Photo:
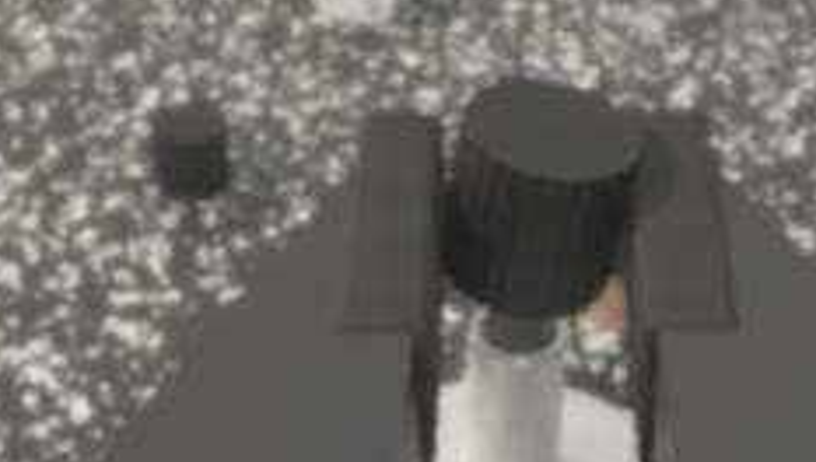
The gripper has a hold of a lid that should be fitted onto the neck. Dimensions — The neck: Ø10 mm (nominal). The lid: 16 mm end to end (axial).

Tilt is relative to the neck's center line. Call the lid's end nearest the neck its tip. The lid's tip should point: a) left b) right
b

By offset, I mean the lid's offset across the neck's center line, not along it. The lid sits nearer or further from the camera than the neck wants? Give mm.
Nearer, 1.5 mm.

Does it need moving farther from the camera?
Yes.
